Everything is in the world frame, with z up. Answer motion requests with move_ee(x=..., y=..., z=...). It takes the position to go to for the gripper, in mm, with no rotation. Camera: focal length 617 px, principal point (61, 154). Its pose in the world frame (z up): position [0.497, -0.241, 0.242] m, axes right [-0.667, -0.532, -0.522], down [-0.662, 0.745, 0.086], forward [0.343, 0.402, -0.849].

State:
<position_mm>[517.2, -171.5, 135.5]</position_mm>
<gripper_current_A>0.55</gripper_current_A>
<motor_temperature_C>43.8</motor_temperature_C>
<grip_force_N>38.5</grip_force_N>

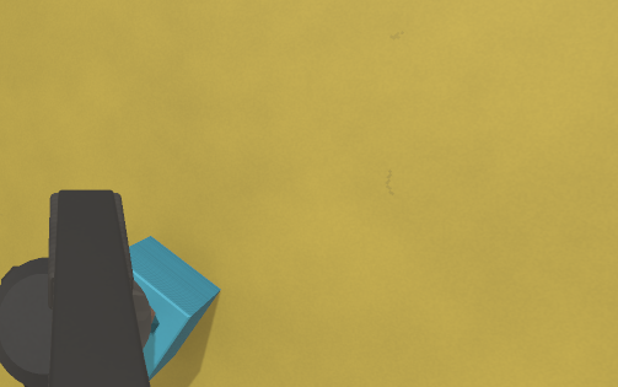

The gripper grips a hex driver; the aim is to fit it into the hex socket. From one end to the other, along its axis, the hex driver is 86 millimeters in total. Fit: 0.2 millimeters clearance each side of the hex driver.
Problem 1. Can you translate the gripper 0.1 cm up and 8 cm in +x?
move_ee(x=597.2, y=-171.5, z=136.5)
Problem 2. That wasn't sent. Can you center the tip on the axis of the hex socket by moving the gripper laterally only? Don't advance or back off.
move_ee(x=515.3, y=-169.5, z=135.5)
